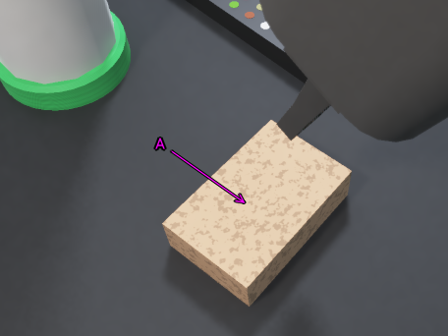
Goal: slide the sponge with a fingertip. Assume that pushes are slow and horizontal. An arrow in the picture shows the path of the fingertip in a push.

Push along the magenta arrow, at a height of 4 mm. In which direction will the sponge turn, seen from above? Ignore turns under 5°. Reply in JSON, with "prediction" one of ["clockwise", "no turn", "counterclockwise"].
{"prediction": "no turn"}
